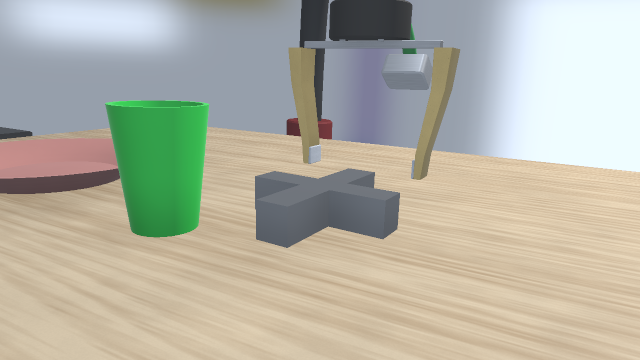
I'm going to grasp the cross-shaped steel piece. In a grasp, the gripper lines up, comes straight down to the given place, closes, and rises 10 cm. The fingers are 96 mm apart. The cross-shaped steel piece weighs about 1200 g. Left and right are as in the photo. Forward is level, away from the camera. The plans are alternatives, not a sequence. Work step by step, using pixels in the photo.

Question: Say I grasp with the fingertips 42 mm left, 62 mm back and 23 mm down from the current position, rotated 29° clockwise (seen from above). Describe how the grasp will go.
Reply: Open fingertips: (284, 198) and (348, 234)
Their height above the table: 5 mm
Way in: a finger hits the cross-shaped steel piece at (283, 172).
Answer: A finger hits the cross-shaped steel piece on the way in.

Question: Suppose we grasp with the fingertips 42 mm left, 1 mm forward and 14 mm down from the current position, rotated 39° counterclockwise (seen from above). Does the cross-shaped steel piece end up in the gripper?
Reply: Open fingertips: (260, 183) and (366, 182)
Their height above the table: 14 mm
Way in: clear.
The fingers overlap it by 14 mm from their tips.
They meet a corner or a slope.
That's too steep for friction to hold.
Answer: No.

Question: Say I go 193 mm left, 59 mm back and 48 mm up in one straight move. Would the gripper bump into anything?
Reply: Path of the gripper's tip: (362, 169) to (108, 113)
Height above the table: 28 mm to 76 mm
After 164 mm, a finger hits the cup at (207, 112).
Answer: Yes
